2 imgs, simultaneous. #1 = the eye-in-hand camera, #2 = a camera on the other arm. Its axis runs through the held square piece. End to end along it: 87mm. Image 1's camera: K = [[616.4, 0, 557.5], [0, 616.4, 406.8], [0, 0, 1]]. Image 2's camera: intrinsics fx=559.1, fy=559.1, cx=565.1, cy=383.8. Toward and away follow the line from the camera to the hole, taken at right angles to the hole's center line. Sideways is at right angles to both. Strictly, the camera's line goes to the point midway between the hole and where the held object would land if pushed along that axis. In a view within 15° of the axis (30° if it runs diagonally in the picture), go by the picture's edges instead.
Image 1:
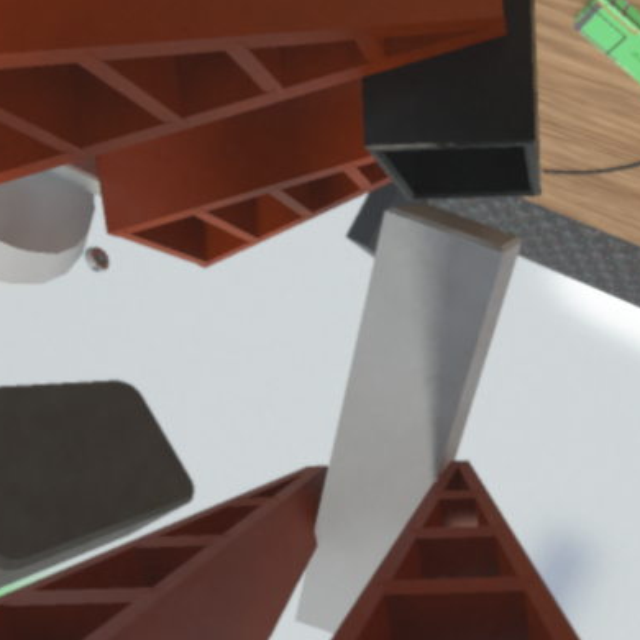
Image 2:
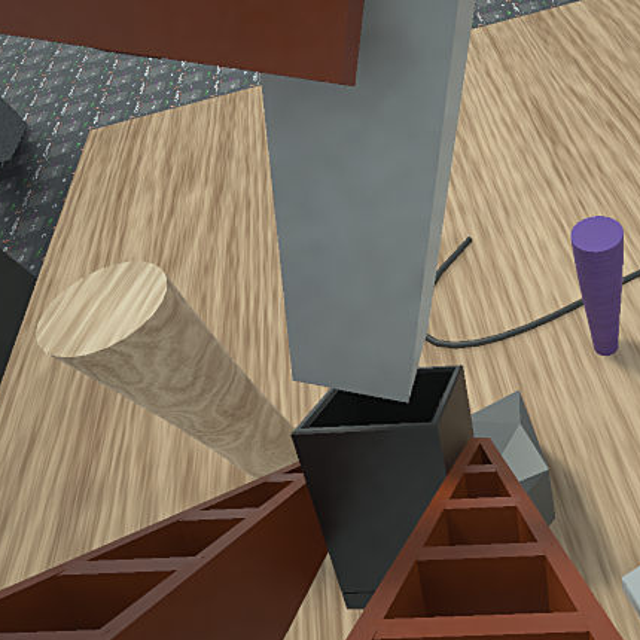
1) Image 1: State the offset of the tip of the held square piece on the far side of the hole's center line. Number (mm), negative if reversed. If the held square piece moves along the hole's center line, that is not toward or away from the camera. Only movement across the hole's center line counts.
-1.8

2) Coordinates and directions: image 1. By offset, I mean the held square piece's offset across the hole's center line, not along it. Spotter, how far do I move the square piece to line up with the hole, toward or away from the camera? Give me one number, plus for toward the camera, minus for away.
-1.8 mm

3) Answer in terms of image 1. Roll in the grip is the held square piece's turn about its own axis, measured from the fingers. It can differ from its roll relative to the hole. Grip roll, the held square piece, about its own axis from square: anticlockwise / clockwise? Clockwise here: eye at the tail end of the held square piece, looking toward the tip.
anticlockwise
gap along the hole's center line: 8.7 mm
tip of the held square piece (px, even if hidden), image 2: (365,355)

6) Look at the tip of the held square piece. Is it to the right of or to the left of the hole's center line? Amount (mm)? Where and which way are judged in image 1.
0.8 mm left

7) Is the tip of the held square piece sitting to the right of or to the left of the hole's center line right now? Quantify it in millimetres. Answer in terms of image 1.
0.8 mm left
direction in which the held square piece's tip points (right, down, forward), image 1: [0.32, -0.88, -0.36]
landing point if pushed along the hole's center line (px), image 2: (375,396)
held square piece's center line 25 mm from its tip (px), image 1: (425,355)

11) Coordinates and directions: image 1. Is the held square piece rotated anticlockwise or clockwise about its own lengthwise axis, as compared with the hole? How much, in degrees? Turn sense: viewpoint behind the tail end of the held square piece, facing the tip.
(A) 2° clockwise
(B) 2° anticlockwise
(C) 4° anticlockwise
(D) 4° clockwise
B

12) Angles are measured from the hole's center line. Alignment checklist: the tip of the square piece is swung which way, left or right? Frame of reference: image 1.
right
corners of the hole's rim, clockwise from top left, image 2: (349,373), (452,368), (428,420), (305,426)
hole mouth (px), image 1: (463,175)
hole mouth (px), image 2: (385,394)
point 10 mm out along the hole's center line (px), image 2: (374,347)
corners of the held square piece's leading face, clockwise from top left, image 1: (392,207), (426,203), (518,236), (501,246)
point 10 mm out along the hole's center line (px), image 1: (465,233)
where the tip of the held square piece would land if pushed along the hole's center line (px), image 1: (458,171)
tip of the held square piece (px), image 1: (460,222)

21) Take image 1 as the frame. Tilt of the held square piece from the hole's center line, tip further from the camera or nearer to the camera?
nearer
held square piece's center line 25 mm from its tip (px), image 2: (369,247)

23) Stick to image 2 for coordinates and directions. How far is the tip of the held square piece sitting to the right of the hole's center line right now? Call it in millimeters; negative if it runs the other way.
-1.9

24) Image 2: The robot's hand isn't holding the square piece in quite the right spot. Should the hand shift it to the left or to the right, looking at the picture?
It should shift it to the right.
